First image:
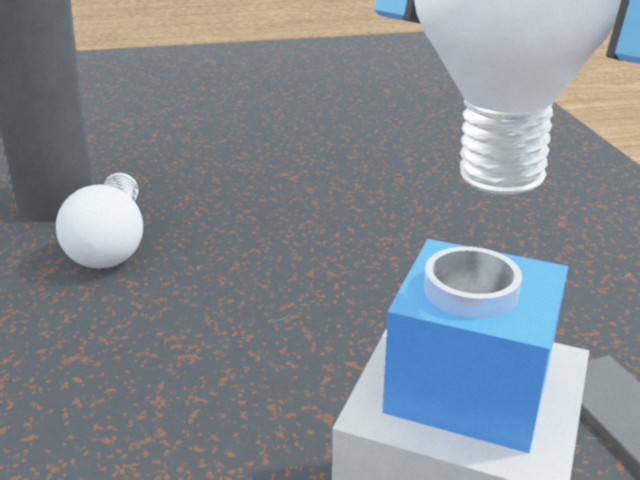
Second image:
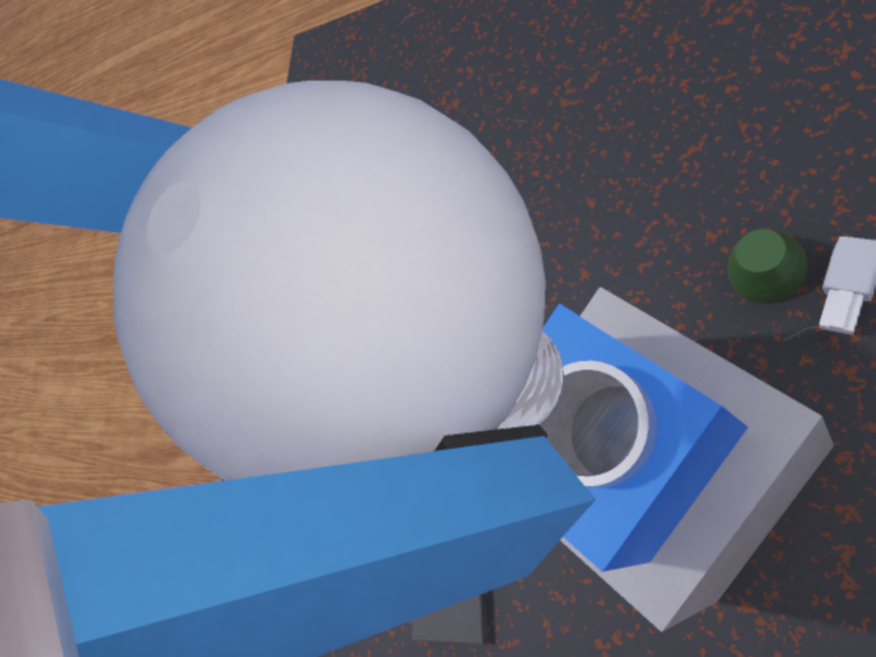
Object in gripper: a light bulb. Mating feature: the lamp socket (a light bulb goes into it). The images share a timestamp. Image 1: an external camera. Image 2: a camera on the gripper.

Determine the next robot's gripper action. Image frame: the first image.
Tilt the light bulb's tail end 2.4° right and 2.0° farther from the camera, pivoting on its leading end. Shift the light bulb 5.3 mm left and 2.5 mm farther from the camera. Then slide it straight in.
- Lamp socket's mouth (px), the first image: (473, 271)
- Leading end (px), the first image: (502, 175)
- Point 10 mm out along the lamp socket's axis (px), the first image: (476, 245)
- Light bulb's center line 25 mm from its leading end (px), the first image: (508, 99)
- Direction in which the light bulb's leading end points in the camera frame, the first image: [0.05, 0.85, 0.52]
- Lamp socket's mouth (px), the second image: (584, 422)
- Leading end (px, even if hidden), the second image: (508, 378)
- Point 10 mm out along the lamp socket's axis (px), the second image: (570, 416)
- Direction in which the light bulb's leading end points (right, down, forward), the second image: [0.49, 0.26, 0.84]
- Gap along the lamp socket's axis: 37.1 mm
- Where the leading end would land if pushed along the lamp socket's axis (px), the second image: (572, 404)
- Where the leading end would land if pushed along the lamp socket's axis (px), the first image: (488, 277)
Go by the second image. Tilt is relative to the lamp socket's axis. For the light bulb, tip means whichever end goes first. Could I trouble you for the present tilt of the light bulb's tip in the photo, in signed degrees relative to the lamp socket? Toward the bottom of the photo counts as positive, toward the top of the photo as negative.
+1.7°
